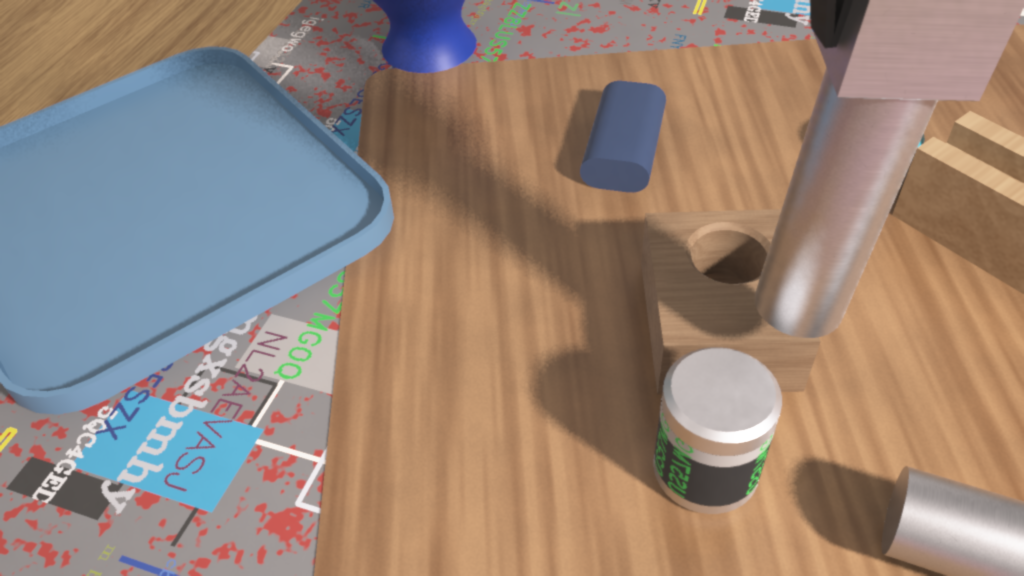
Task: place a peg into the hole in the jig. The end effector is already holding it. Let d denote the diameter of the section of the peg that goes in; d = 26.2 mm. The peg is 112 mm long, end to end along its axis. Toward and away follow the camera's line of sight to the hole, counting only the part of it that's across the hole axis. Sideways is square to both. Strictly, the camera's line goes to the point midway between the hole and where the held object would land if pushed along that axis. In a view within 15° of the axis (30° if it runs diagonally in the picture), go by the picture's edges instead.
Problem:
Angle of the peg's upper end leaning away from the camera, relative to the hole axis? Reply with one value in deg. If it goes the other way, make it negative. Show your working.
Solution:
If it were straight, the peg would be seen about 43° from end-on
It's seen about 45° from end-on
Its upper end leans 45 - 43 = 2° away from the camera, so its lower end points toward the camera
Final answer: 2
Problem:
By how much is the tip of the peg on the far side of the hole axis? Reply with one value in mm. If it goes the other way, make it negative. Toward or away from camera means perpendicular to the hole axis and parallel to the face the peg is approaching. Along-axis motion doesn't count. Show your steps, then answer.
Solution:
Lower end at (798, 304), hole at (730, 252)
Gap along the axis ≈ 20.3 mm
Pushed straight in, it lands at (786, 346)
Its miss has a component of 79.7 px toward the camera
Scale that way ≈ 2.18 px/mm
Offset = 79.7 / 2.18 = 36.6 mm
Final answer: -36.6
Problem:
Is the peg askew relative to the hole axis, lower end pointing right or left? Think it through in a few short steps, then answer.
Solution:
Lower end at (798, 304)
50 mm back along its center line: (846, 176)
If it were straight, that would be at (835, 178)
The difference has a component of 10.2 px right
At about 4.05 px/mm, that's 10.2 / 4.05 = 2.5 mm
Its upper end leans asin(2.5 / 50) = 3° that way, so its lower end points left
Final answer: Left
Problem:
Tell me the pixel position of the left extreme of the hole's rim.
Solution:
(692, 244)
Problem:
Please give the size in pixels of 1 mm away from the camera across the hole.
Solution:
2.0
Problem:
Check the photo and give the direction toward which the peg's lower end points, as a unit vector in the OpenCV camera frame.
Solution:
[-0.01, 0.68, 0.73]
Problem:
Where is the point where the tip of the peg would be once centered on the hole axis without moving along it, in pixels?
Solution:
(738, 209)
